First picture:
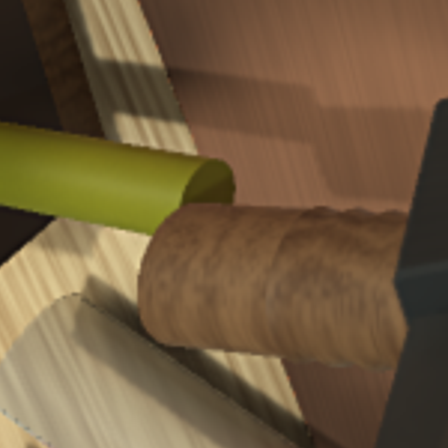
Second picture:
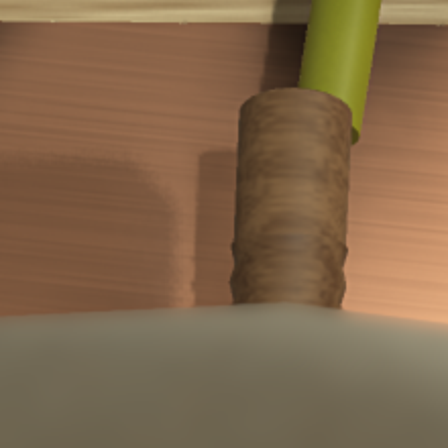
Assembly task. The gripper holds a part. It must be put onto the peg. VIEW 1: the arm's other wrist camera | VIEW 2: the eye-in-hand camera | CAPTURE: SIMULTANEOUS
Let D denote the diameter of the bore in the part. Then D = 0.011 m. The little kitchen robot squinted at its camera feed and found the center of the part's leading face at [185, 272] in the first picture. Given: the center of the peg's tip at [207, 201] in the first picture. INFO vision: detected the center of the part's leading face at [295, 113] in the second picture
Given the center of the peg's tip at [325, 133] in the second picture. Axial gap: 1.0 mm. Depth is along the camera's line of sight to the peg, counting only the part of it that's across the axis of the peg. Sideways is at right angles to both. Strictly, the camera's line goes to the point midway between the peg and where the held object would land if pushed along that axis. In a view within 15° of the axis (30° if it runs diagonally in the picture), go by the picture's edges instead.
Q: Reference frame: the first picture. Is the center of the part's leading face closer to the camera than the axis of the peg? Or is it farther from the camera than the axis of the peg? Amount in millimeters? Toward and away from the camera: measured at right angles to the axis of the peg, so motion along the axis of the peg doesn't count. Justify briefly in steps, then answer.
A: The first picture: leading end at [185, 272], peg at [207, 201]
The second picture: leading end at [295, 113], peg at [325, 133]
Let g be the gap along the axis, d the offset away from the first picture's camera, and s the offset downward in the first picture
s ≈ 8.2 mm
In the first picture it looks -0.3 mm out along the axis: 0.79 g + 0.61 d - 0.02 s = -0.3
In the second picture it looks -4.5 mm across the axis (right is positive): -0.73 d - 0.69 s = -4.5
Solving: g = 1.1 mm, d = -1.6 mm
Answer: Closer, 1.6 mm
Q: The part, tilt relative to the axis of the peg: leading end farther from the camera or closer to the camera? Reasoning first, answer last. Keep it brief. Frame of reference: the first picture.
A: If it were straight, the part would be seen about 52° from end-on
It's seen about 49° from end-on
Its rear end leans 52 - 49 = 3° closer to the camera, so its leading end points farther from the camera
Answer: Farther
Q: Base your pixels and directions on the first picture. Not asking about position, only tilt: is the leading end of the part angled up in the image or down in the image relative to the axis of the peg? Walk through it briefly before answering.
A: Leading end at [185, 272]
20 mm back along its center line: [323, 283]
If it were straight, that would be at [325, 303]
The difference has a component of 19.2 px up in the image
At about 9.85 px/mm, that's 19.2 / 9.85 = 1.9 mm
Its rear end leans asin(1.9 / 20) = 5° that way, so its leading end points down in the image
Answer: Down
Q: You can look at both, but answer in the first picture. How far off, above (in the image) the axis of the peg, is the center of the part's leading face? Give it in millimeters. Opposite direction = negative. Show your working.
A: Leading end at [185, 272], peg at [207, 201]
Gap along the axis ≈ 1.0 mm
Pushed straight on, it lands at [178, 270]
Its miss has a component of 74.1 px down in the image
Scale that way ≈ 9.05 px/mm
Offset = 74.1 / 9.05 = 8.2 mm
Answer: -8.2
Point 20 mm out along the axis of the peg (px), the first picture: [344, 227]
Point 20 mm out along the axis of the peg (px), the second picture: [304, 266]
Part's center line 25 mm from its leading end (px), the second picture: [287, 294]
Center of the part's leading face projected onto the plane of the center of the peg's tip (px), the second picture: [296, 106]
